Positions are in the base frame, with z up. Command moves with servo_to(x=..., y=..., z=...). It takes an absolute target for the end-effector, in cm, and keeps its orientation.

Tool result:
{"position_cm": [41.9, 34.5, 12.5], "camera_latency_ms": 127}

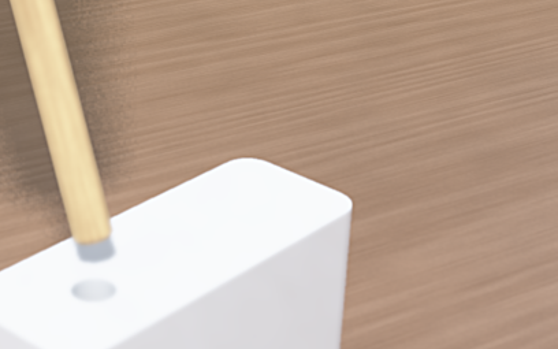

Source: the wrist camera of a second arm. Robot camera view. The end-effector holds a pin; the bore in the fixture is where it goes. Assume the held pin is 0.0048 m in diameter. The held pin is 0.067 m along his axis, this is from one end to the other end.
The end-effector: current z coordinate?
12.5 cm
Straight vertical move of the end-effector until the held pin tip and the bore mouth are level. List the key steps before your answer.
Now at [41.9, 34.5, 12.5]
Move by [0.0, 0.0, -0.5]
x: 41.9 + 0.0 = 41.9
y: 34.5 + 0.0 = 34.5
z: 12.5 - 0.5 = 12.0
Answer: servo_to(x=41.9, y=34.5, z=12.0)
